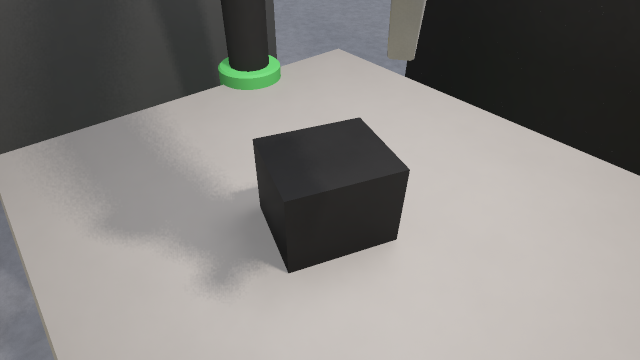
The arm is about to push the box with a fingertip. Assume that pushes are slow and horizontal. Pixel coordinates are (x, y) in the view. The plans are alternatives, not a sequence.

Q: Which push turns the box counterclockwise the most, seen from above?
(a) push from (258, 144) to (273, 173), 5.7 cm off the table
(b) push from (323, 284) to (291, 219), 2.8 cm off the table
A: (a)
